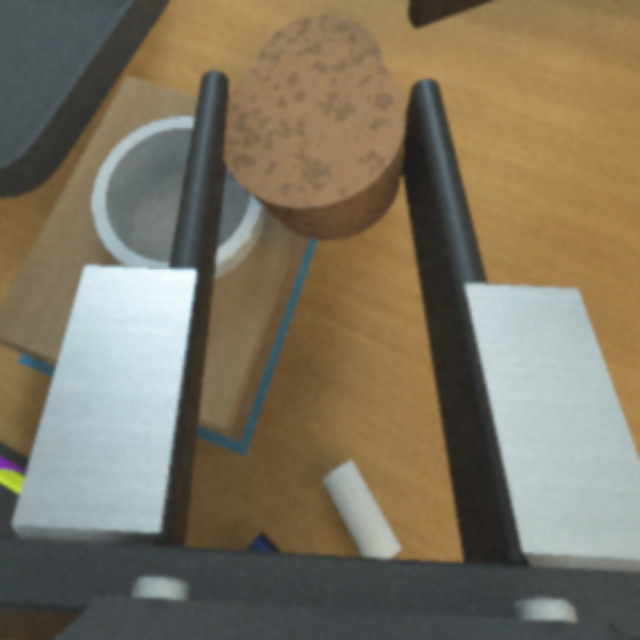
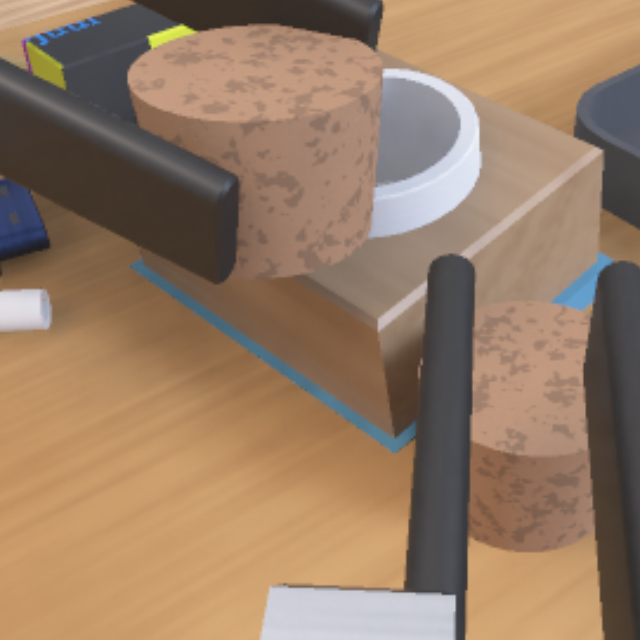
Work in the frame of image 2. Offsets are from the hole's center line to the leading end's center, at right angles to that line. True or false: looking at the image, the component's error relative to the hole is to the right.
False
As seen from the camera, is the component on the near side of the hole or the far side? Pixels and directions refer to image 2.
near
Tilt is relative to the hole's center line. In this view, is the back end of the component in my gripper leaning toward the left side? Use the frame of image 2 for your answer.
No
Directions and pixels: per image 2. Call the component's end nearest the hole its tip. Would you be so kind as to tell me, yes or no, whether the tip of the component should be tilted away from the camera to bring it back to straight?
Yes
